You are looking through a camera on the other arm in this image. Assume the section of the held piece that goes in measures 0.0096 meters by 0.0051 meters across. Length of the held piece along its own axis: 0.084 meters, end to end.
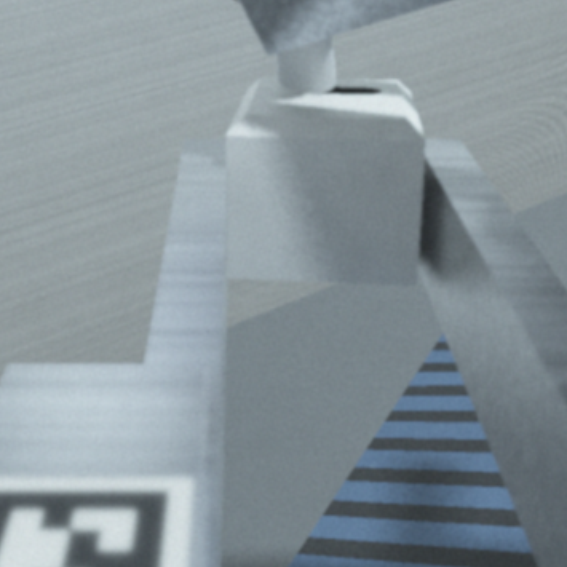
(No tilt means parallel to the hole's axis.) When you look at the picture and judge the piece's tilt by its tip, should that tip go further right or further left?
The tip should go further left.
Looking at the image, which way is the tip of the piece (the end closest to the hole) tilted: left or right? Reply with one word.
right
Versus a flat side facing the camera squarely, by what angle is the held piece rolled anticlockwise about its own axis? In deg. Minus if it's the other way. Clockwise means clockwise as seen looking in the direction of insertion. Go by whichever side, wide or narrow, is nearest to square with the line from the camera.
-31.7
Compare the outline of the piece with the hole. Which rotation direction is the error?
Clockwise
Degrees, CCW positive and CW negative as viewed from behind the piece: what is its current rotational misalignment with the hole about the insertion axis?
-27.3°
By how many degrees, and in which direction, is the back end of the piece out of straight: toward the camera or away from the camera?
19.3°, toward the camera
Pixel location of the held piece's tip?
[307, 83]
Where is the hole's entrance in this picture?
[346, 90]
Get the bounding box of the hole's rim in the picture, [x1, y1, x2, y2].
[315, 87, 378, 94]
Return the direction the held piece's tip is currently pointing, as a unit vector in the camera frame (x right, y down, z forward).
[0.13, 0.80, 0.58]
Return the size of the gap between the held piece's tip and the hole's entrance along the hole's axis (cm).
0.1 cm
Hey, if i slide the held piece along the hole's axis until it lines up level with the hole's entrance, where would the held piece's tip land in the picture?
[306, 90]
